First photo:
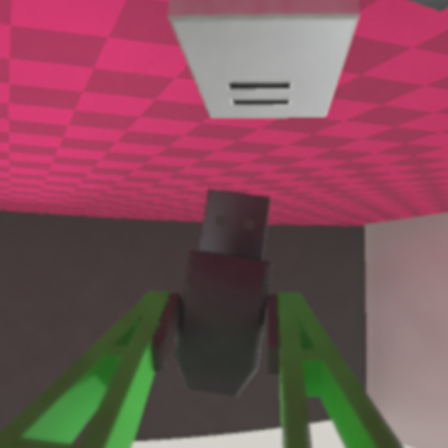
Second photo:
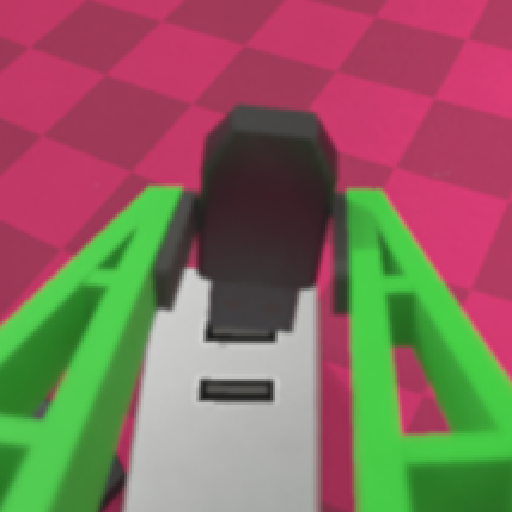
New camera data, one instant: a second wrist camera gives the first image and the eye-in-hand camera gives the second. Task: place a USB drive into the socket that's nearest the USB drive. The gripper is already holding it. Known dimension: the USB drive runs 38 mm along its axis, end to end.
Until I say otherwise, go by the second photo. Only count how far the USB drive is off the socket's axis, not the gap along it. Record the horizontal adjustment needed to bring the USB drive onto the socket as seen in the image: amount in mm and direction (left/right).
3.7 mm left
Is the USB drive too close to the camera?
Yes.
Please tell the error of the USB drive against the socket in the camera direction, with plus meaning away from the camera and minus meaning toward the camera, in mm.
-1.2 mm
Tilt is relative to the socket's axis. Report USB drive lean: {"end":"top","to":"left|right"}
{"end":"top","to":"right"}
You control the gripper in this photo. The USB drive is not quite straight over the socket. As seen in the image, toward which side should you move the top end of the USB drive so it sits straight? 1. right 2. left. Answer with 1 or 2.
2
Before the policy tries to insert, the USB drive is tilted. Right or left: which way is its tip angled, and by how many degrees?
Left, 8 degrees
